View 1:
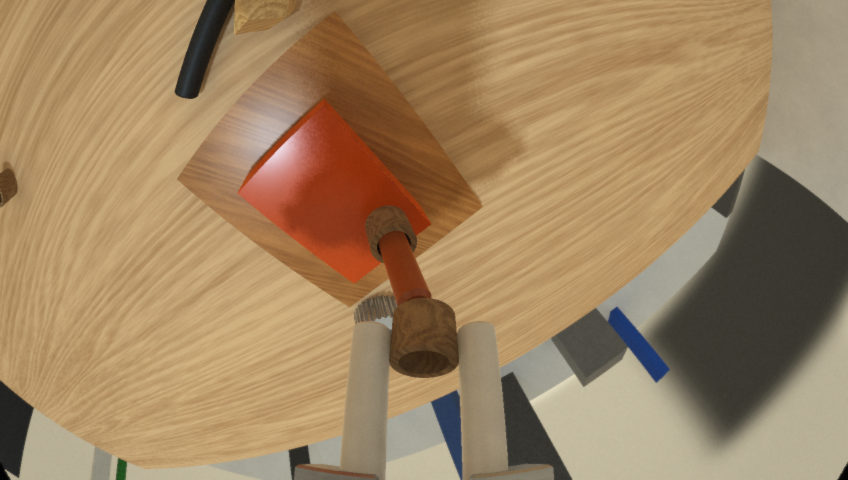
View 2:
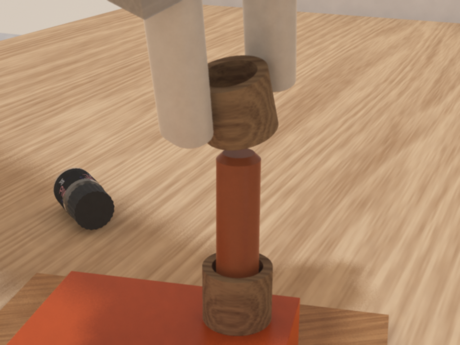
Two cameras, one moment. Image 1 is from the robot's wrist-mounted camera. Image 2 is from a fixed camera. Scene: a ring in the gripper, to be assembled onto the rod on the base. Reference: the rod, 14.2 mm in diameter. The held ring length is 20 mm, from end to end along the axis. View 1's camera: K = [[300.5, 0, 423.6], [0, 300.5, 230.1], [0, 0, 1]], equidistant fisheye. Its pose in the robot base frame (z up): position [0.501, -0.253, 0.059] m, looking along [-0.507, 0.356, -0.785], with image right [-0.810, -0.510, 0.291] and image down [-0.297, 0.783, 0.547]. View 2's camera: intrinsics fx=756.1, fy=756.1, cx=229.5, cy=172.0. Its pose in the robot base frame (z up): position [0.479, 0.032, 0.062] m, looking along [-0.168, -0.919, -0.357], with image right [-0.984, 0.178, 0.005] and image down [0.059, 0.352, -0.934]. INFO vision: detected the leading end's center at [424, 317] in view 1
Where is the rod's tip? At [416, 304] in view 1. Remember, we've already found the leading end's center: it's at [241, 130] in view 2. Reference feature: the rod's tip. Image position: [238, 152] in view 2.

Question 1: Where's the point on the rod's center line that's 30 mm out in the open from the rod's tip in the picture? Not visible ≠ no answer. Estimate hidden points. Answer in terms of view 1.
[441, 368]
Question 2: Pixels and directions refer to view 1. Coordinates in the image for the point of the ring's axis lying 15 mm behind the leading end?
[424, 351]
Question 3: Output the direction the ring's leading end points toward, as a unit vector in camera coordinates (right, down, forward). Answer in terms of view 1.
[0.00, -0.59, 0.81]
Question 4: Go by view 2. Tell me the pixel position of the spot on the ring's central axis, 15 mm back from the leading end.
[232, 87]
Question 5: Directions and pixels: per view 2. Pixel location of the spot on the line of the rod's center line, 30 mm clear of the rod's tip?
[239, 58]
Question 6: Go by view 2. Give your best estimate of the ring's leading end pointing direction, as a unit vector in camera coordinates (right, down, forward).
[0.19, 0.82, 0.54]
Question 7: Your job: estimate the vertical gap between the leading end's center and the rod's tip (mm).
7.2 mm
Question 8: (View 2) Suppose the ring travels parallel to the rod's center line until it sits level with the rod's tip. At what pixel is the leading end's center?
[241, 151]
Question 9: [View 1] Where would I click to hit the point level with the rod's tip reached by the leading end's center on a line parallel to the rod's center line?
[418, 304]
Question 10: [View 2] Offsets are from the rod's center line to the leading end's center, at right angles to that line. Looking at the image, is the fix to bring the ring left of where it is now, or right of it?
The fix is to bring it left.
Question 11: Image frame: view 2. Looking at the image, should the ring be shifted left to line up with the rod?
Yes
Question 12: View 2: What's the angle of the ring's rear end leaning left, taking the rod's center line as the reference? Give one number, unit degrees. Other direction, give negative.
11
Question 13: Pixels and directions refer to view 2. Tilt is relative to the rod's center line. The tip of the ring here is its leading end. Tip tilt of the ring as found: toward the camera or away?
As found, the tip is tilted 13° away from the camera.
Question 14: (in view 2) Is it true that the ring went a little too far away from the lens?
Yes
